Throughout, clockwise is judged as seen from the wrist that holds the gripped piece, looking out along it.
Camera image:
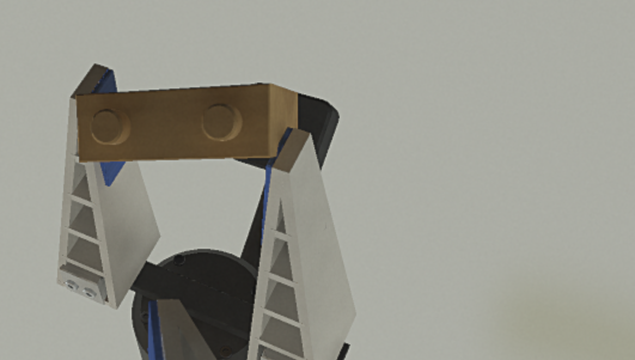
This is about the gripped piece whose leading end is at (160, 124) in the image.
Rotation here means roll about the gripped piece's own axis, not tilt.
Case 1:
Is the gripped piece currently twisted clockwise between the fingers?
yes
